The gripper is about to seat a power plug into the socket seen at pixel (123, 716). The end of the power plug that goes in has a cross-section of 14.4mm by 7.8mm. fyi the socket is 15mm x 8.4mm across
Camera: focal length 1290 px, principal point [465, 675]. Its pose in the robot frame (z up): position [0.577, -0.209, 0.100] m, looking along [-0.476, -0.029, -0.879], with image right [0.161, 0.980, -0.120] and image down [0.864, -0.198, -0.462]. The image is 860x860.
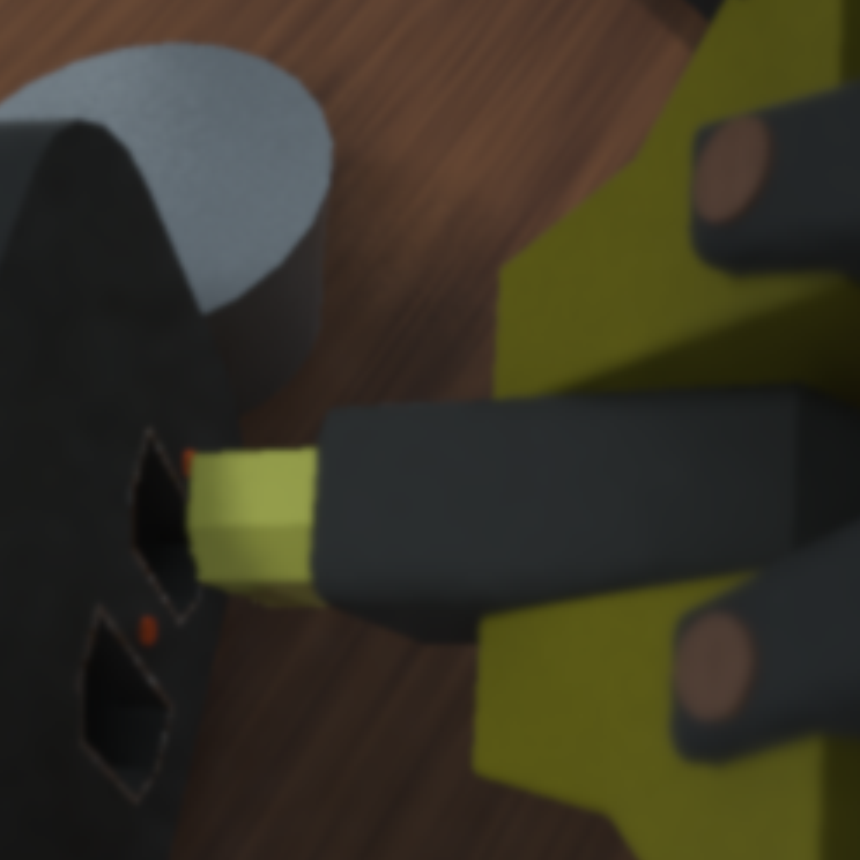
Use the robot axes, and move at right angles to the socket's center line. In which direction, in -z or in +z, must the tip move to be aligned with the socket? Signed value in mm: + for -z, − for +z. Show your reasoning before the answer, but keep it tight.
Move down in the image ≈ 12.7 mm, along [0.84, -0.24, -0.48]
Move away from the camera ≈ 1.8 mm, along [-0.46, 0.13, -0.88]
z: 12.7 × -0.48 + 1.8 × -0.88 = -7.7 mm
=> 7.7
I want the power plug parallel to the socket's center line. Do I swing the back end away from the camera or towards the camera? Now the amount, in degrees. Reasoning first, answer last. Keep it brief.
If it were straight, the power plug would be seen about 71° from end-on
It's seen about 61° from end-on
Its back end leans 71 - 61 = 10° towards the camera, so its tip points away from the camera
=> Away, 10 degrees
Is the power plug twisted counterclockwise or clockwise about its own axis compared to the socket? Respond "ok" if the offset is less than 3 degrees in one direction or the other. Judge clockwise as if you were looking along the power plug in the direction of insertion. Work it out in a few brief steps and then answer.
Across its tip, its midline runs from [236, 595] to [244, 483]
Matched to the socket, that would run from [226, 587] to [254, 492]
So it's rolled about 21° counterclockwise
=> Counterclockwise
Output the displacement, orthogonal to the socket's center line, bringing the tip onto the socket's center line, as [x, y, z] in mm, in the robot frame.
[9.9, -2.8, -7.7]
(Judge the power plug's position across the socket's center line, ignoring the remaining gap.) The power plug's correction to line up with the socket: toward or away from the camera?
Away
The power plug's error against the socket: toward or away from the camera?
Toward
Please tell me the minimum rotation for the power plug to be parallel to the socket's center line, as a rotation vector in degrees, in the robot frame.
[-9, 3, 3]
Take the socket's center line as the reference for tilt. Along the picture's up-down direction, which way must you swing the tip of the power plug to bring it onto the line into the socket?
Upward
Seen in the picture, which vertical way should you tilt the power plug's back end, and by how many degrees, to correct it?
Down, 2°
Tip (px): [240, 539]
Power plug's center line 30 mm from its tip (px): [676, 531]
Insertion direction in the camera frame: [-0.99, -0.04, 0.16]
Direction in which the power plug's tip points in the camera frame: [-0.94, -0.02, 0.33]
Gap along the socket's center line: 8.9 mm
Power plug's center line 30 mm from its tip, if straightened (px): [683, 551]
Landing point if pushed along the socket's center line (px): [119, 535]
